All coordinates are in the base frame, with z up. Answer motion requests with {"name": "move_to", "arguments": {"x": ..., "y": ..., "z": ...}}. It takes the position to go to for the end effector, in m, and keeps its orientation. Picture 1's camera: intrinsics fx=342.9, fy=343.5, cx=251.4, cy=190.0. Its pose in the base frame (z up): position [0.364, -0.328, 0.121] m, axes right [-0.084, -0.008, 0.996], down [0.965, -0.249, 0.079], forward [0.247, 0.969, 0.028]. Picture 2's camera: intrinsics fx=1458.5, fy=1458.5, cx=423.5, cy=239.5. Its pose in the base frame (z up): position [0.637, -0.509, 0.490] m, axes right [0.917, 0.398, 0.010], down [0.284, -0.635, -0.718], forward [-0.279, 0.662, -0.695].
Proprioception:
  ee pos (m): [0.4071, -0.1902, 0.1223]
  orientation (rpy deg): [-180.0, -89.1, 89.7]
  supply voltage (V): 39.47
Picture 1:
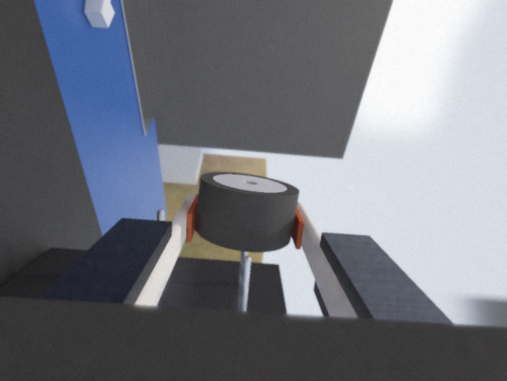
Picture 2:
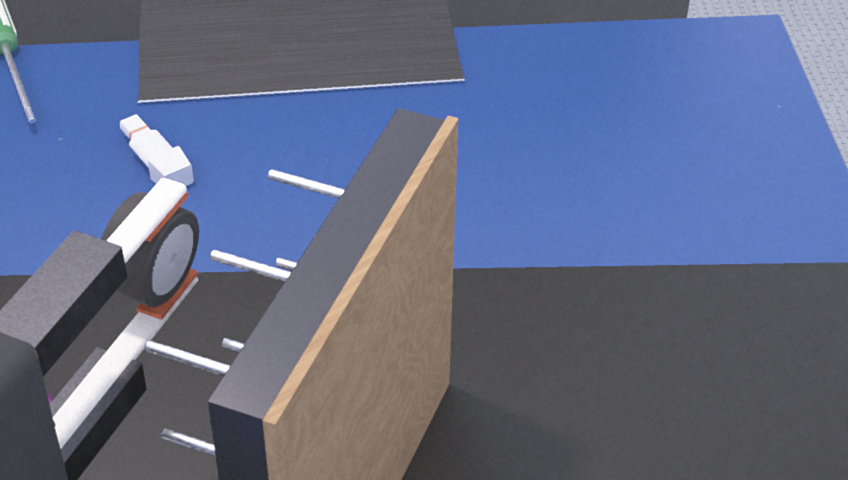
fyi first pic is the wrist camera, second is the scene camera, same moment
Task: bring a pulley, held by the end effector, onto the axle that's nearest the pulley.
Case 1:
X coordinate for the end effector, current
0.4071 m

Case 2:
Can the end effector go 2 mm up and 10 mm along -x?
{"name": "move_to", "arguments": {"x": 0.3971, "y": -0.1902, "z": 0.1243}}
